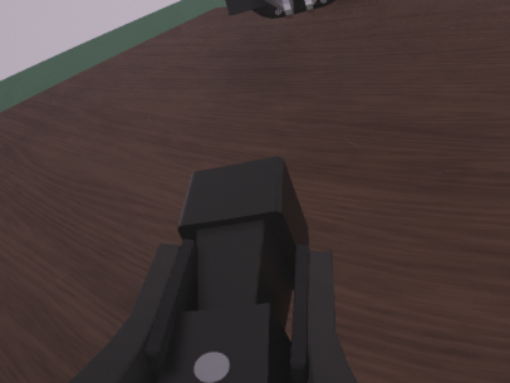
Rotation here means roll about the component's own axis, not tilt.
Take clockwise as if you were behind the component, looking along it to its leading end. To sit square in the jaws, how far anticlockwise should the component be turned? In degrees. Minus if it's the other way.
-13

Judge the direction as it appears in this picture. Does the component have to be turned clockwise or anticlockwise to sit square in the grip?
clockwise

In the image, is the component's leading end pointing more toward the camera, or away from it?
away

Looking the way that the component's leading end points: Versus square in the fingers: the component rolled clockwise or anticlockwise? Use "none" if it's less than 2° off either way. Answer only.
anticlockwise
